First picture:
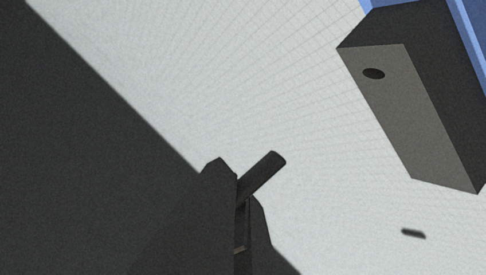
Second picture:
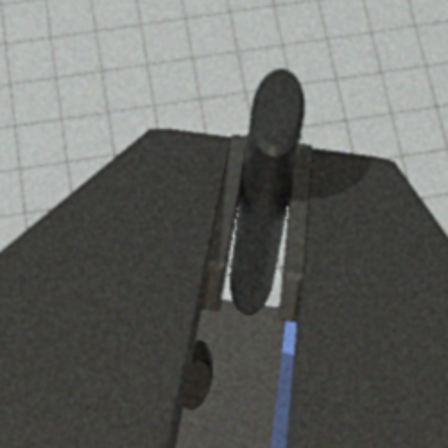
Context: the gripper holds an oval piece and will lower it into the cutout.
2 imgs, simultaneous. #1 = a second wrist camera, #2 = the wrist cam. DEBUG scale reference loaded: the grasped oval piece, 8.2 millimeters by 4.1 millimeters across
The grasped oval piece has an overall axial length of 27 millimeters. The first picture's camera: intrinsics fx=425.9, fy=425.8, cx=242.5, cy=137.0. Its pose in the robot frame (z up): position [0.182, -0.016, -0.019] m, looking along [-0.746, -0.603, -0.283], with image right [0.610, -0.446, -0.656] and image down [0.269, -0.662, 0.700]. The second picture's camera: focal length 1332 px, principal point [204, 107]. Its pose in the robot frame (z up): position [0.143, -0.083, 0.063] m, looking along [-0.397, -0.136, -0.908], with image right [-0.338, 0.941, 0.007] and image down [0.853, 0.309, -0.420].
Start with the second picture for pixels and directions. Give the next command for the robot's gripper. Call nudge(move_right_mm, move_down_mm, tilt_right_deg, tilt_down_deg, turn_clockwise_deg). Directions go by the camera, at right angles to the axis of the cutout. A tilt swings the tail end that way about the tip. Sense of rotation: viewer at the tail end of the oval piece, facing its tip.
nudge(-5.2, -0.4, -2, 11, 0)
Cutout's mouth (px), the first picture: [373, 73]
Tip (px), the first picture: [279, 156]
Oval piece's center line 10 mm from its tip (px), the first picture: [251, 181]
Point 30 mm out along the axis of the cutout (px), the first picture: [310, 146]
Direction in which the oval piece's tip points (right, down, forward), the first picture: [0.75, -0.65, 0.12]
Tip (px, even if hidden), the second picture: [251, 277]
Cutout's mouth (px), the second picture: [194, 374]
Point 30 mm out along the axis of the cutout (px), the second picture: [194, 301]
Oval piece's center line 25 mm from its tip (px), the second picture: [276, 119]
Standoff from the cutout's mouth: 38.9 mm
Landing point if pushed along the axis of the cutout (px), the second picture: [238, 378]
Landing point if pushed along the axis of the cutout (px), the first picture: [364, 59]
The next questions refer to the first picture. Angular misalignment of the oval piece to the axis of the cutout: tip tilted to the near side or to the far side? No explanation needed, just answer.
Near side
